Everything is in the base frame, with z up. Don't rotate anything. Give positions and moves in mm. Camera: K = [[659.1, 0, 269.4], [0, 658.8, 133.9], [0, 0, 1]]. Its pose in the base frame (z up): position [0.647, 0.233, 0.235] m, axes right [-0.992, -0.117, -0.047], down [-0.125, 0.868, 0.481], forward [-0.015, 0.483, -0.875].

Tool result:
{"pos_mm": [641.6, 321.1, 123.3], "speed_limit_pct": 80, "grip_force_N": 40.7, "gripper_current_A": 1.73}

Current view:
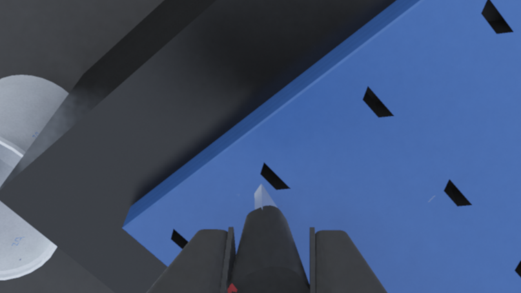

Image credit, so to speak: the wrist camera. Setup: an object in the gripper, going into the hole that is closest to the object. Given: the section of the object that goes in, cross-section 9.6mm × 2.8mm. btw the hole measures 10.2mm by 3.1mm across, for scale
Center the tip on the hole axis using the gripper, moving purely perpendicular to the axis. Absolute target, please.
[640.2, 322.4, 123.3]
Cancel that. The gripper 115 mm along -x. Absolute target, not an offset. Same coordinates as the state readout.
[526.6, 321.1, 123.3]
